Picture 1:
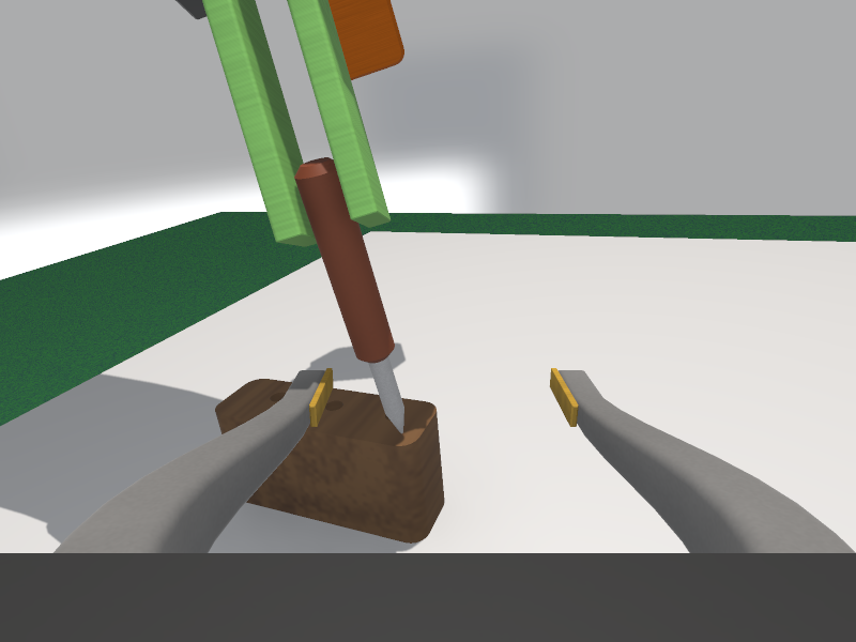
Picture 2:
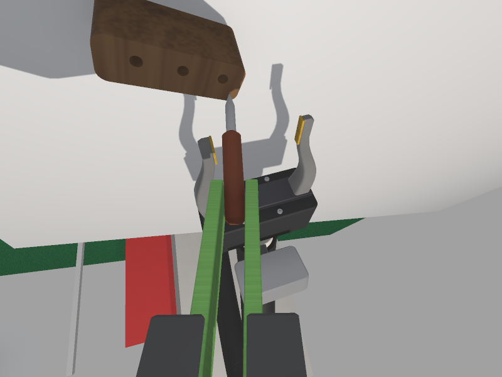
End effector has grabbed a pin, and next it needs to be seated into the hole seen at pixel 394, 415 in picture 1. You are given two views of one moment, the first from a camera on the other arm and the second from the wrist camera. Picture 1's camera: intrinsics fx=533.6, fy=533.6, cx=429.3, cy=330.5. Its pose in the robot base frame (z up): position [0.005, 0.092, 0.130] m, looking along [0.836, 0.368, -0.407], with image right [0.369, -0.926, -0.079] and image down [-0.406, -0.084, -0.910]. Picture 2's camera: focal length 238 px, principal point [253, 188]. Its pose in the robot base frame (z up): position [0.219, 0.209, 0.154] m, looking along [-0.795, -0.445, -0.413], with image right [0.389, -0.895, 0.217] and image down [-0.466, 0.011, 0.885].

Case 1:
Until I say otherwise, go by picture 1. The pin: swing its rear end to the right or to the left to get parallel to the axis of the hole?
right
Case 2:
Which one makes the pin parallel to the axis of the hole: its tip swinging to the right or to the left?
left
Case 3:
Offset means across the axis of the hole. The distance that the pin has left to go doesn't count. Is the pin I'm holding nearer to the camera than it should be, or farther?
It's nearer than it should be.
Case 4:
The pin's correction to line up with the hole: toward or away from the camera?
Away
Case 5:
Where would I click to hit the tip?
[401, 432]
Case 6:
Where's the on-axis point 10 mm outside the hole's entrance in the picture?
[391, 387]
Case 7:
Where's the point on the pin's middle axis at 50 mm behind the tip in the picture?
[354, 283]
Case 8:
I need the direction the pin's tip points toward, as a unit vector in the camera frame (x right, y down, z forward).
[0.22, 0.85, 0.49]
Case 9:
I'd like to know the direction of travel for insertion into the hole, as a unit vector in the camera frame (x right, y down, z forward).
[0.08, 0.91, 0.41]
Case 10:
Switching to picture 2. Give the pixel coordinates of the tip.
[229, 94]
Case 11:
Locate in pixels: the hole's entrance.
[222, 79]
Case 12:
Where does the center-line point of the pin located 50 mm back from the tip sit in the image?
[233, 168]
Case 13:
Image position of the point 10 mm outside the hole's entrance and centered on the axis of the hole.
[225, 91]
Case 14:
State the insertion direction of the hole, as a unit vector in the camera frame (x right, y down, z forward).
[-0.22, -0.88, 0.41]
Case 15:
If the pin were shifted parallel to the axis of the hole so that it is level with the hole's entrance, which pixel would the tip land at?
[229, 93]
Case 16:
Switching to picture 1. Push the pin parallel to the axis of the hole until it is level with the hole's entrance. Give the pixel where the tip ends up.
[402, 434]
